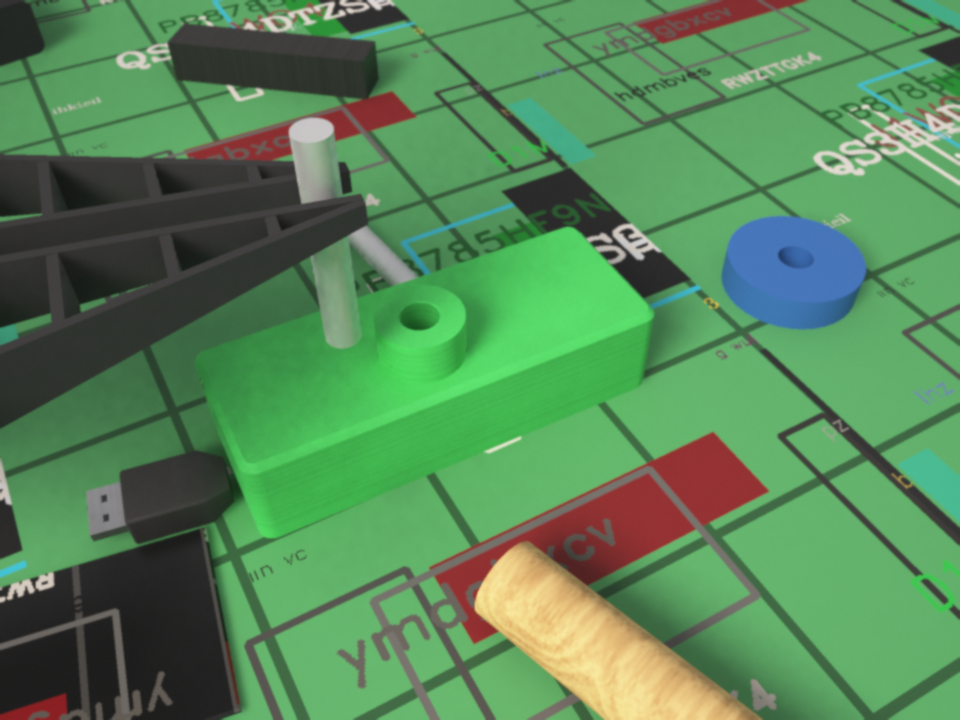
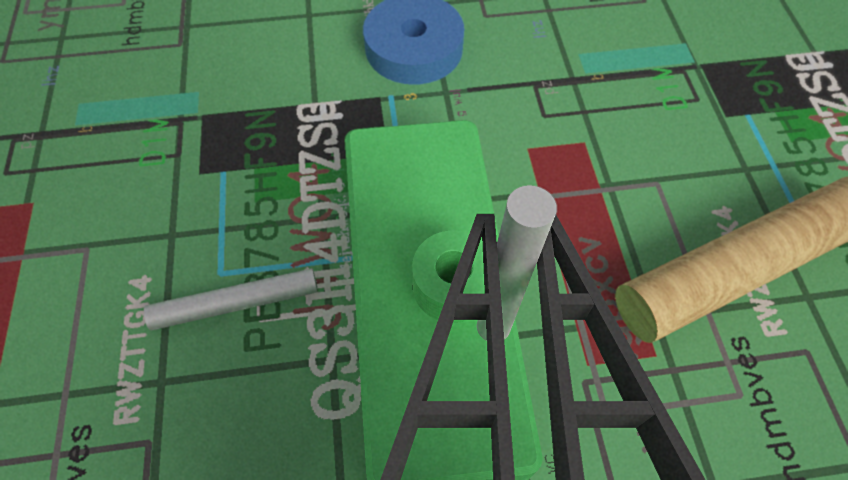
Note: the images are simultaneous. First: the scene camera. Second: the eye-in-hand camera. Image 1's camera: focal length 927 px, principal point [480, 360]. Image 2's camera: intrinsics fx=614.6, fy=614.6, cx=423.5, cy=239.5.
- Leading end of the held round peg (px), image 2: [493, 326]
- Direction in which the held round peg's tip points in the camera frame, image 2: [-0.02, 0.49, 0.87]
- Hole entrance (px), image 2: [454, 266]
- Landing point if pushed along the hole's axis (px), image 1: [347, 361]
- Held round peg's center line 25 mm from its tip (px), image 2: [507, 282]
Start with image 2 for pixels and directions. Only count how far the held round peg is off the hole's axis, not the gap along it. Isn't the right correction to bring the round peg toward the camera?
No
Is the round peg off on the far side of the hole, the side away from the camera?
No
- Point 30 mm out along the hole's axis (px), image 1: [412, 217]
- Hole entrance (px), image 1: [419, 315]
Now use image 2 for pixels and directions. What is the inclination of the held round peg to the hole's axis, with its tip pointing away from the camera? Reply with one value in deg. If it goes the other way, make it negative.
0
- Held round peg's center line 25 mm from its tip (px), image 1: [330, 251]
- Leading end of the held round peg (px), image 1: [343, 335]
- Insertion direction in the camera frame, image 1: [0.01, 0.69, 0.72]
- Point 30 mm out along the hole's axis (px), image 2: [459, 207]
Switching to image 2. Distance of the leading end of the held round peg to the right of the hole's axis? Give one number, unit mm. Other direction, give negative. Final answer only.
+12.6
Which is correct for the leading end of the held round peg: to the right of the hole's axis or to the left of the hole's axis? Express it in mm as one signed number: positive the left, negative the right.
-12.6
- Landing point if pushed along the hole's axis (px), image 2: [490, 339]
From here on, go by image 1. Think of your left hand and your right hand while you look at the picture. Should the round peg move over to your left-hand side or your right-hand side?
It should move over to the right-hand side.
